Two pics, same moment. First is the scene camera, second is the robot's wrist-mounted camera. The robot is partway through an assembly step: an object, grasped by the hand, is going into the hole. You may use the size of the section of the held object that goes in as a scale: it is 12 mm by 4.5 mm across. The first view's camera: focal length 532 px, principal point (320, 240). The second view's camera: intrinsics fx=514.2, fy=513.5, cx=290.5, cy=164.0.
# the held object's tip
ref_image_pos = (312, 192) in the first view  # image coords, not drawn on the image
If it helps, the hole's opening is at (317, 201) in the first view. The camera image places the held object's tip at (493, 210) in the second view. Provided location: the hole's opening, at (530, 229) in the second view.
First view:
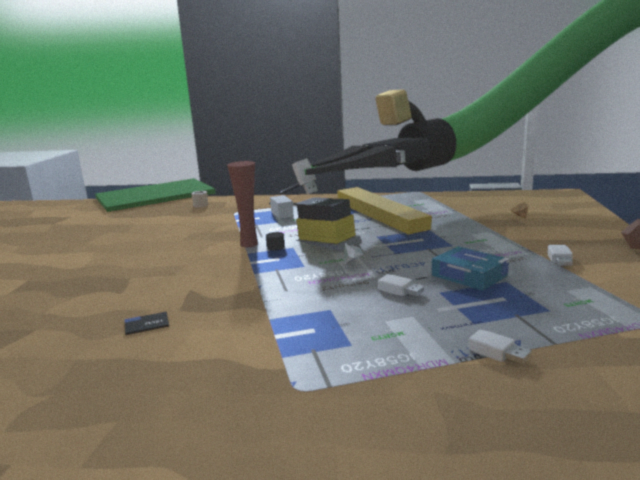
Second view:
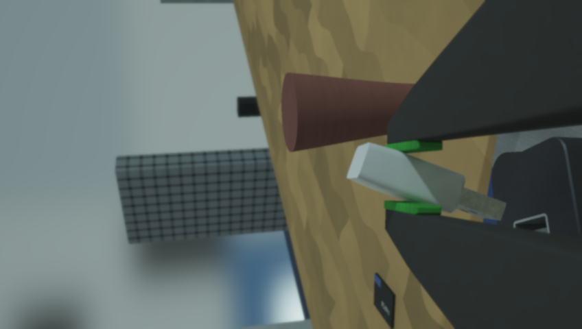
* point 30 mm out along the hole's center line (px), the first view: (313, 173)
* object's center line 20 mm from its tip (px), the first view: (305, 175)
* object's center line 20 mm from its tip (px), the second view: (417, 183)
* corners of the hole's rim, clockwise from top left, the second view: (514, 223), (545, 215), (548, 235), (517, 242)
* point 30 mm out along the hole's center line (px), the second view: (416, 228)
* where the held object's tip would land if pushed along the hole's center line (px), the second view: (527, 211)
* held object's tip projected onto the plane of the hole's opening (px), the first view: (313, 201)
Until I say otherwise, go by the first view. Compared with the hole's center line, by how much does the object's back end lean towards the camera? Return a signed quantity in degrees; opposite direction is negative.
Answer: -12.3
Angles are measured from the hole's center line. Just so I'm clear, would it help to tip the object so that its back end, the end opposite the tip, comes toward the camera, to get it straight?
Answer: Yes
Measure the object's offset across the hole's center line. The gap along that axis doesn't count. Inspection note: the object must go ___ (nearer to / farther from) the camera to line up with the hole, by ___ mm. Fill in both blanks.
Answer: Nearer to, 3 mm
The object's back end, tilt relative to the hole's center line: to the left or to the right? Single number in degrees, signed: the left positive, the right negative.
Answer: 15.4
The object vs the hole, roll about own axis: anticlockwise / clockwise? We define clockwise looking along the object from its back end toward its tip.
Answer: clockwise
